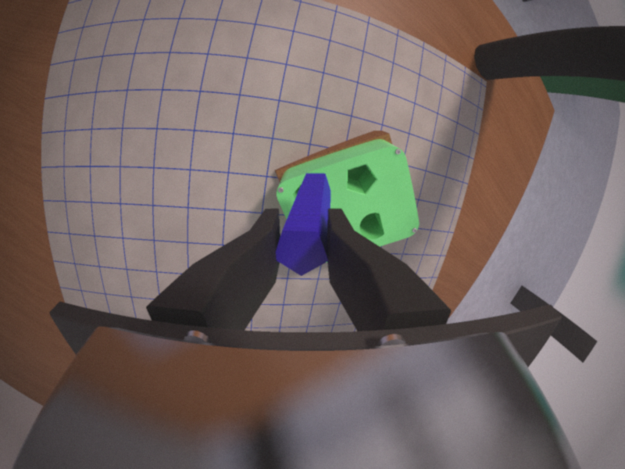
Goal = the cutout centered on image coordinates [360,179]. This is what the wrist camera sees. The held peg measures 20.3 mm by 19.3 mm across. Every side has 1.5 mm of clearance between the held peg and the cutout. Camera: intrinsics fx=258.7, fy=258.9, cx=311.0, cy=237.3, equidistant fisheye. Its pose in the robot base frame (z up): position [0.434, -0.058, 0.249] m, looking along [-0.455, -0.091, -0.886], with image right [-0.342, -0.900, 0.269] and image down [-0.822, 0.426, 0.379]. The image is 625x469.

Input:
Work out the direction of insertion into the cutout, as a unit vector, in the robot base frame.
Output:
[0.00, -0.29, -0.96]
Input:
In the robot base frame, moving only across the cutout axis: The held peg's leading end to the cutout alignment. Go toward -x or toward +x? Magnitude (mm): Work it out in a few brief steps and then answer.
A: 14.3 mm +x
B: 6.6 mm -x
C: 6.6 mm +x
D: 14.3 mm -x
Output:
Move to the right ≈ 31.7 mm, along [-0.01, -0.96, 0.29]
Move further from the camera ≈ 14.0 mm, along [-1.00, 0.01, 0.00]
x: 31.7 × -0.01 + 14.0 × -1.0 = -14.3 mm
Final answer: D
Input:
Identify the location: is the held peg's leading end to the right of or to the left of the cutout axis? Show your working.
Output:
Tip at [315, 185], cutout at [360, 179]
Gap along the axis ≈ 25.5 mm
Pushed straight in, it lands at [315, 175]
Its miss has a component of 41.8 px to the left
Scale that way ≈ 1.32 px/mm
Offset = 41.8 / 1.32 = 31.7 mm
Final answer: Left
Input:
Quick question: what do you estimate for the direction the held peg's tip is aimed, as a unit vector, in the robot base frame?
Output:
[-0.04, -0.35, -0.94]
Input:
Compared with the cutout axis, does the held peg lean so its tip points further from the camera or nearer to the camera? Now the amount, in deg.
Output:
3 deg further
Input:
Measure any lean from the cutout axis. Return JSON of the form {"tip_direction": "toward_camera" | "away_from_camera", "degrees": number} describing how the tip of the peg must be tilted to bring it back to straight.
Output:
{"tip_direction": "toward_camera", "degrees": 3}
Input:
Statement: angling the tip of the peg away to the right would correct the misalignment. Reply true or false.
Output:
false
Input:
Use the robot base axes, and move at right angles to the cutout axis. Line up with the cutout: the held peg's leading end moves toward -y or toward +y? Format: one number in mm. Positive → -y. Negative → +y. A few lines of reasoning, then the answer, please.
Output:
Move to the right ≈ 31.7 mm, along [-0.01, -0.96, 0.29]
Move further from the camera ≈ 14.0 mm, along [-1.00, 0.01, 0.00]
y: 31.7 × -0.96 + 14.0 × 0.01 = -30.3 mm
Final answer: +30.3
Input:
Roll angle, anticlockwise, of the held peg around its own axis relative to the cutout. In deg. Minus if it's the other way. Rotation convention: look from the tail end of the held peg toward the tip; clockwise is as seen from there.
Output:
-20
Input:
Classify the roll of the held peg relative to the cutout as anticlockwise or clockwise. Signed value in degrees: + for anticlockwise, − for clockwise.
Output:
-20
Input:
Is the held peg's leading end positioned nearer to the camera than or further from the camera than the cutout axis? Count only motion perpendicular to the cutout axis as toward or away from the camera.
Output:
Nearer
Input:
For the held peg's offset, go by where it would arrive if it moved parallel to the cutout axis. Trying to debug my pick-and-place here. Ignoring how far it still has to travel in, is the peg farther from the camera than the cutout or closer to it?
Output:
Closer
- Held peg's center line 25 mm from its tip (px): [312, 198]
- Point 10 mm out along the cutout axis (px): [363, 183]
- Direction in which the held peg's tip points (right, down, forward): [0.08, -0.47, 0.88]
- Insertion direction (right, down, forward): [0.01, -0.49, 0.87]
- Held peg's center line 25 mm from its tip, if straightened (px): [316, 199]
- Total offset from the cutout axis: 34.6 mm
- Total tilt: 4 deg
